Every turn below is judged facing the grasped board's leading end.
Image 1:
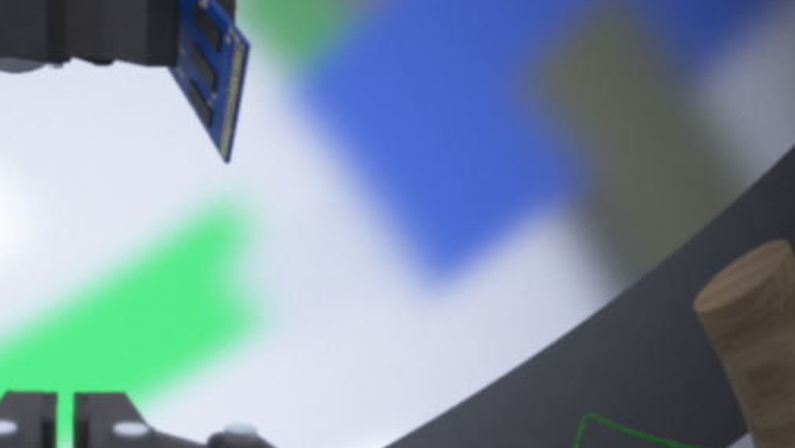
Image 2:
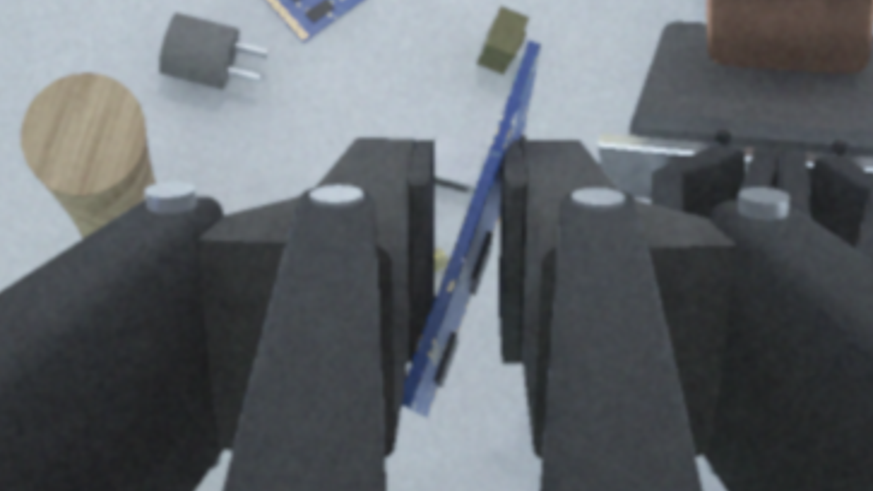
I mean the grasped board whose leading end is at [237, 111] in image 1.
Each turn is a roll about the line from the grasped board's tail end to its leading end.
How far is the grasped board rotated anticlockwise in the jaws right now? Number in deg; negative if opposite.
+18.7
